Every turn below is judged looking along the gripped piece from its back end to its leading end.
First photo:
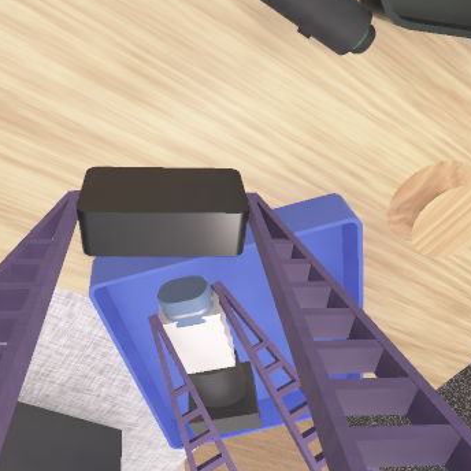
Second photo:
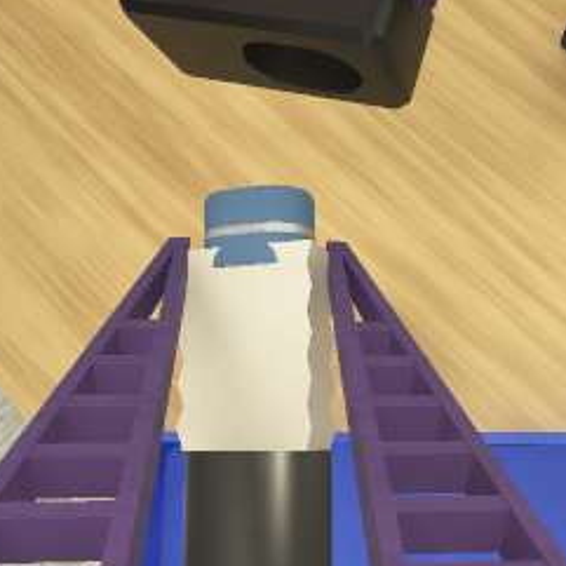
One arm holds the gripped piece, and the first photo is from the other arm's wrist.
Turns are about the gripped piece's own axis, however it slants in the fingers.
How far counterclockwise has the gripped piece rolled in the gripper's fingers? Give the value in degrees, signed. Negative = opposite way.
23

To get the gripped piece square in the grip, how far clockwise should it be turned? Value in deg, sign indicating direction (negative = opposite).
23

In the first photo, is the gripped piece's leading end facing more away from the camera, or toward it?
Toward
